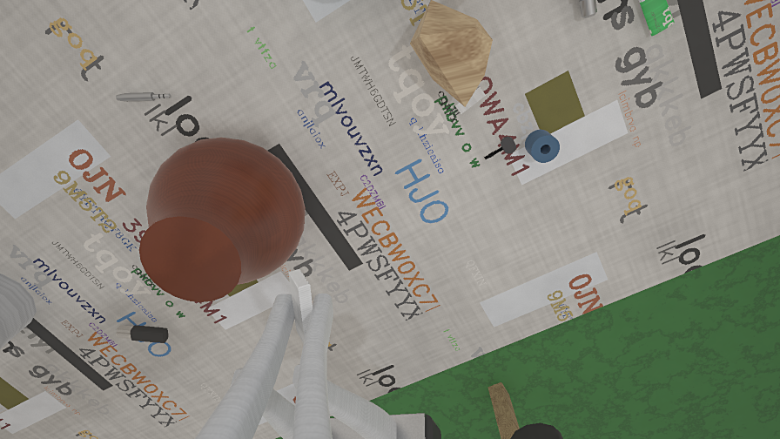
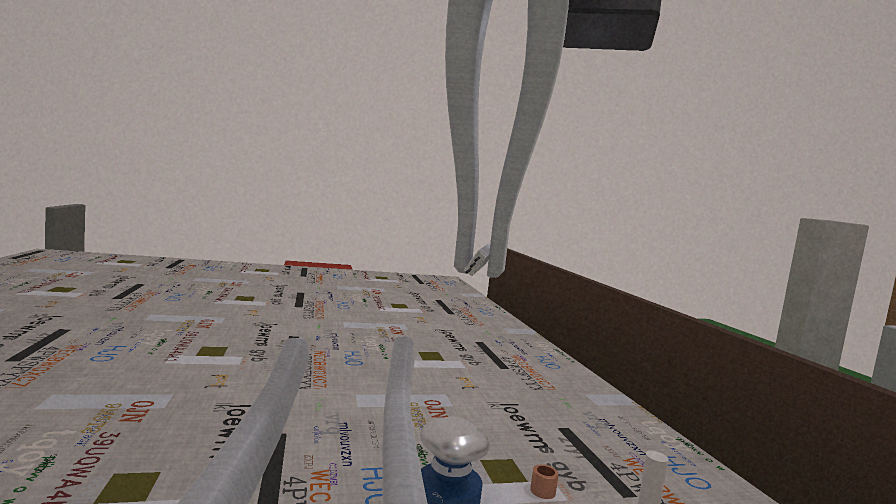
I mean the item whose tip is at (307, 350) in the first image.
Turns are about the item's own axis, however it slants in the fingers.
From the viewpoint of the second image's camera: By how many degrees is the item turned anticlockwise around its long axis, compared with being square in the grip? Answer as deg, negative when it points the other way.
-30.0
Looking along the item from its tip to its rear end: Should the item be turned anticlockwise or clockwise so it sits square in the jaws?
anticlockwise
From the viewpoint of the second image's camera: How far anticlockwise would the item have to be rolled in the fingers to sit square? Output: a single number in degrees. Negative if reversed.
30.0
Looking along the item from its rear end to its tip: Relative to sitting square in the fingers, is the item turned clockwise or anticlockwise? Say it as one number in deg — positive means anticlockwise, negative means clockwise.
30.0
